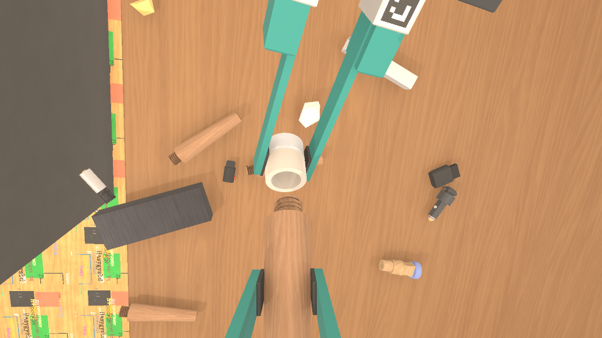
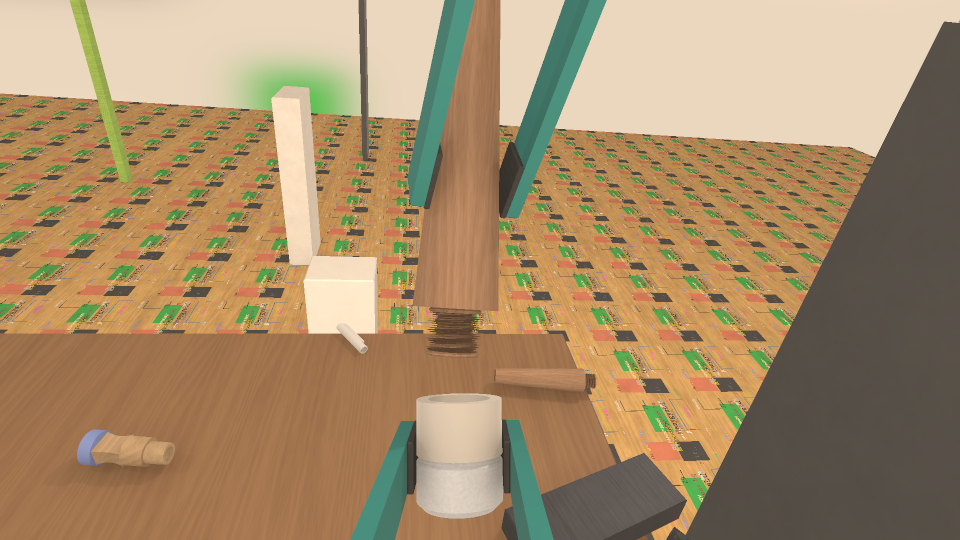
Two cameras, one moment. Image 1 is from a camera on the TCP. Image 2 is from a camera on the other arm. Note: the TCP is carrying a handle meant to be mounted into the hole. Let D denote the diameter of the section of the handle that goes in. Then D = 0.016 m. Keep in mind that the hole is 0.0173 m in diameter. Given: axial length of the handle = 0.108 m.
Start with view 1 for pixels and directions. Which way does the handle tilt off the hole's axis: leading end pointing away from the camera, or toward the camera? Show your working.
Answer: Leading end at (288,202)
50 mm back along its center line: (287,291)
If it were straight, that would be at (293,293)
The difference has a component of 2.3 px toward the camera
At about 0.67 px/mm, that's 2.3 / 0.67 = 3.4 mm
Its tail end leans asin(3.4 / 50) = 4° that way, so its leading end points away from the camera
Final answer: Away
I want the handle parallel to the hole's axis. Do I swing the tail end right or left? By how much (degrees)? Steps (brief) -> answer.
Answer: Leading end at (288,202)
50 mm back along its center line: (287,291)
If it were straight, that would be at (293,293)
The difference has a component of 6.0 px left
At about 2.18 px/mm, that's 6.0 / 2.18 = 2.8 mm
Its tail end leans asin(2.8 / 50) = 3° that way, so its leading end points right
Final answer: 3° right
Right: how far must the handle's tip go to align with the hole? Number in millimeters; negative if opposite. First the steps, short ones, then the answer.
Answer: Leading end at (288,202), hole at (286,180)
Gap along the axis ≈ 11.7 mm
Pushed straight in, it lands at (287,185)
Its miss has a component of 0.8 px right
Scale that way ≈ 1.73 px/mm
Offset = 0.8 / 1.73 = 0.5 mm
Final answer: -0.5
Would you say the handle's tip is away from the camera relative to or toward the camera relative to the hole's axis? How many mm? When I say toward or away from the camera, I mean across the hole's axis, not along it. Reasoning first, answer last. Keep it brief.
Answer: View 1: leading end at (288,202), hole at (286,180)
View 2: leading end at (452,355), hole at (459,398)
Let g be the gap along the axis, d the offset away from view 1's camera, and s the offset to the right in view 1
s ≈ 0.5 mm
In view 1 it looks 12.3 mm out along the axis: 0.81 g + 0.59 d = 12.3
In view 2 it looks 12.2 mm out along the axis: 0.99 g + 0.12 d - 0.03 s = 12.2
Solving: g = 11.8 mm, d = 4.7 mm
Final answer: 4.7 mm away
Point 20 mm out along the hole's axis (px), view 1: (287,210)
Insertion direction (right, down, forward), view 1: [-0.07, -0.79, 0.61]
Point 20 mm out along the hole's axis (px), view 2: (458,326)
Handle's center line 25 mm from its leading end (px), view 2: (458,269)
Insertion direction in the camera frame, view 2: [0.01, 0.99, -0.13]
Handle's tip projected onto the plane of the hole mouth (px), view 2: (452,396)
